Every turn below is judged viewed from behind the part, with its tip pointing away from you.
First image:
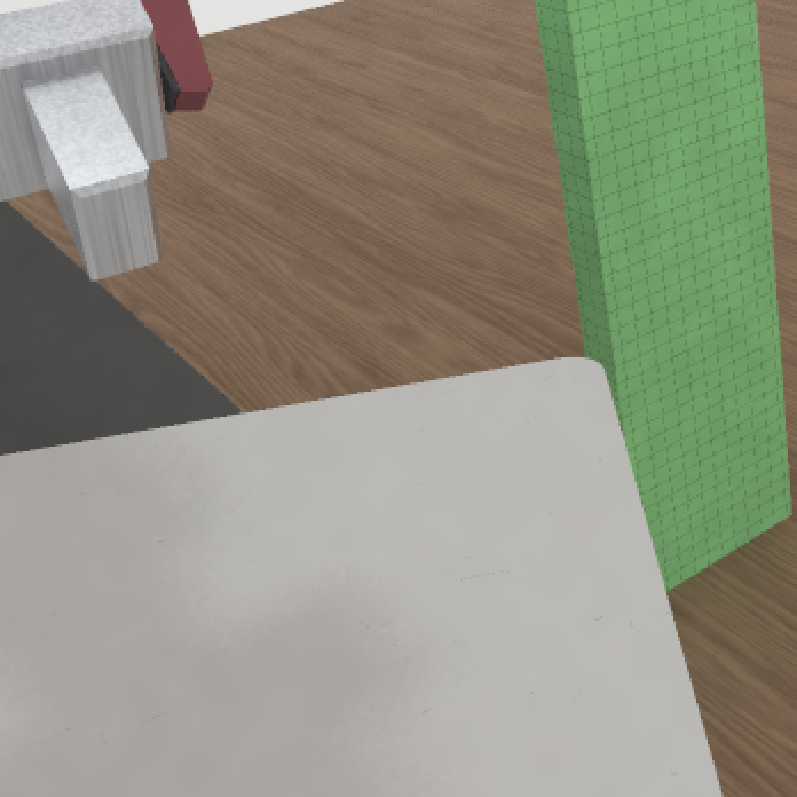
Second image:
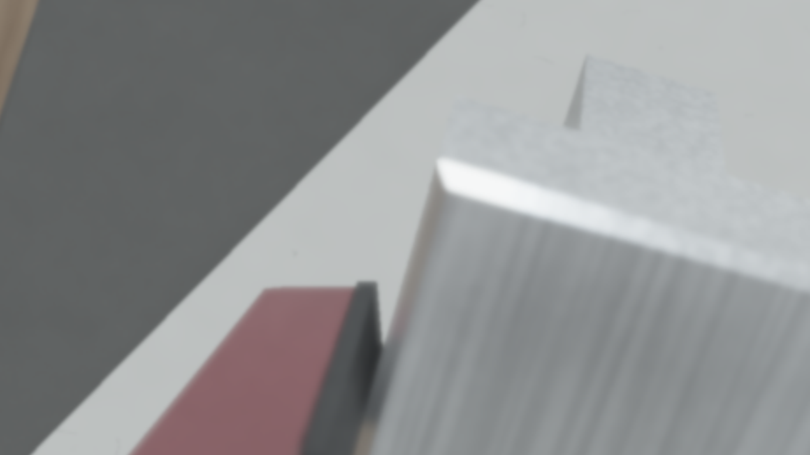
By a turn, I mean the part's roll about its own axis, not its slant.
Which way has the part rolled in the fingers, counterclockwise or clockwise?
clockwise
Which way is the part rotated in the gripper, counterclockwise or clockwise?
clockwise
